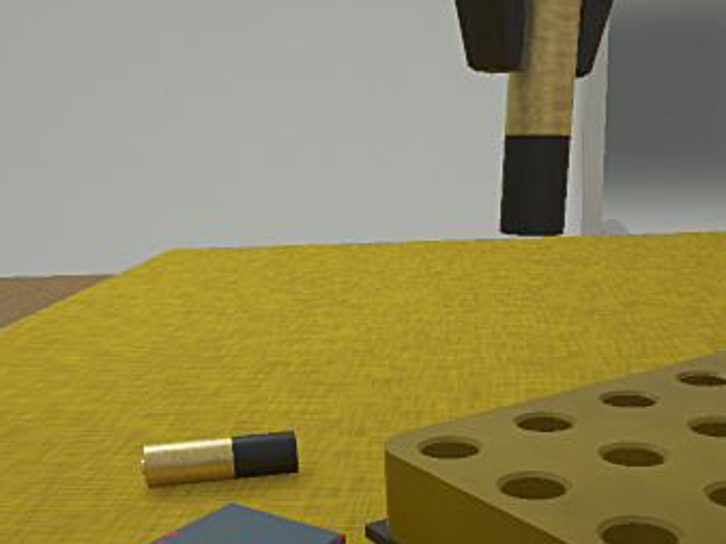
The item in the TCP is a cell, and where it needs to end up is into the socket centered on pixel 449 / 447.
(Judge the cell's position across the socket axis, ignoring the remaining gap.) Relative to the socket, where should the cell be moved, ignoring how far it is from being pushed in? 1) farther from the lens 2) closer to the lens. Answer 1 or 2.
1
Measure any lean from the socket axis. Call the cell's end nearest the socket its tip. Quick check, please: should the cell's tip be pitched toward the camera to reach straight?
No
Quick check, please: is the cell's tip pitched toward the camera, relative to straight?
Yes
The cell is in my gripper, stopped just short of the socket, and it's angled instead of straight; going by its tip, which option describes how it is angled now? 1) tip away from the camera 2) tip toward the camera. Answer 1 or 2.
2
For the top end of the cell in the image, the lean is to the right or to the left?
right
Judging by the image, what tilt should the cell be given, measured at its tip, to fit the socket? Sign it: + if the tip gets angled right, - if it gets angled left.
3°
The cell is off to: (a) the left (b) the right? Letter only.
b
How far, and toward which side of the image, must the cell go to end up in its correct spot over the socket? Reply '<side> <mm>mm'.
left 20mm
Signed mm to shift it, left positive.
20 mm
